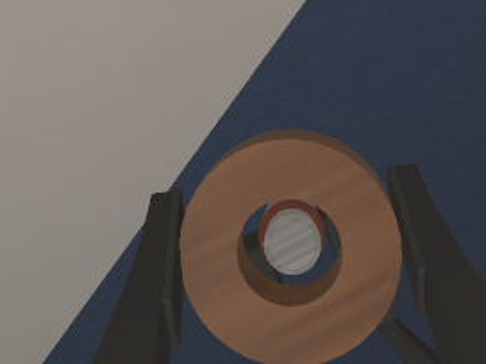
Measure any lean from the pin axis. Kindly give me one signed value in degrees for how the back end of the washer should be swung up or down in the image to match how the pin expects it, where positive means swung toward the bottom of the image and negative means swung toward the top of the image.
-13°
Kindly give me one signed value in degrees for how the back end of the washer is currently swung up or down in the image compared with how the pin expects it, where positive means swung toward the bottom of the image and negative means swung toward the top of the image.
+13°
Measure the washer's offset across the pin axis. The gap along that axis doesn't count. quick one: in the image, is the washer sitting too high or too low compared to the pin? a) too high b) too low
a
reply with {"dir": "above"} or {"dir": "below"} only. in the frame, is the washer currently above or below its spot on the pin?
{"dir": "above"}
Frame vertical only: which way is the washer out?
Toward the top
